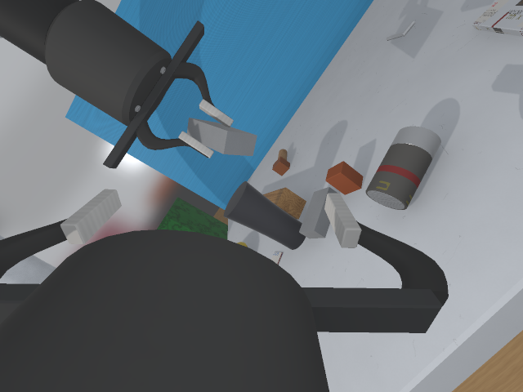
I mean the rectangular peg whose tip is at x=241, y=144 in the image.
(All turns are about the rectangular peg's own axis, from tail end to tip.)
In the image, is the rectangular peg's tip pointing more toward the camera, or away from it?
Toward

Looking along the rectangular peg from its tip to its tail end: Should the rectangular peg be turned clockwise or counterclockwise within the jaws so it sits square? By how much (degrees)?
Clockwise, 28 degrees

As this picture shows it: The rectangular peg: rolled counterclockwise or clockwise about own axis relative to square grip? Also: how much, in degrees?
Counterclockwise, 28 degrees
